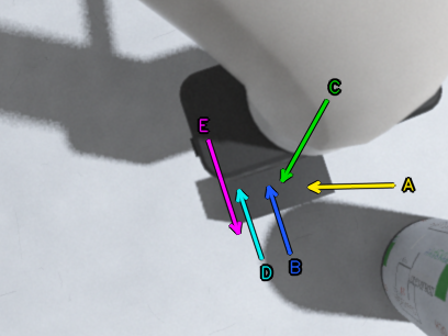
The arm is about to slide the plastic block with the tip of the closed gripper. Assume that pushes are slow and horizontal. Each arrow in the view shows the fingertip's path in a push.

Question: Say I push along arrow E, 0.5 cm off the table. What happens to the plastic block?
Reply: It slides, and turns counterclockwise by about 55° (seen from above).
